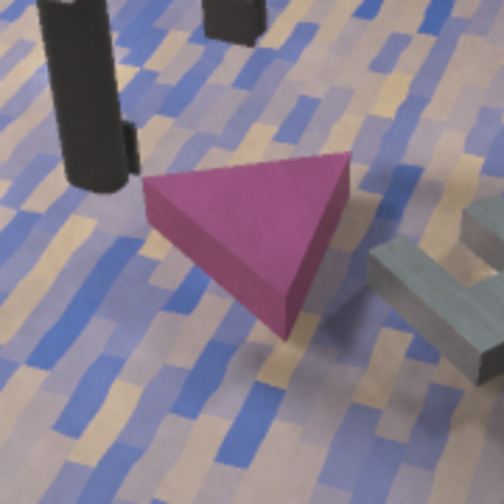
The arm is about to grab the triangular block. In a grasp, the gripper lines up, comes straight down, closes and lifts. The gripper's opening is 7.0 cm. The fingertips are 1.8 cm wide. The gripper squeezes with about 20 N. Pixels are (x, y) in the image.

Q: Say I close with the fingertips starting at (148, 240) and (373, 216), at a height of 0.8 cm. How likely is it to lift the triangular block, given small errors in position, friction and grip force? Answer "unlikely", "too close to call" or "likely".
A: too close to call
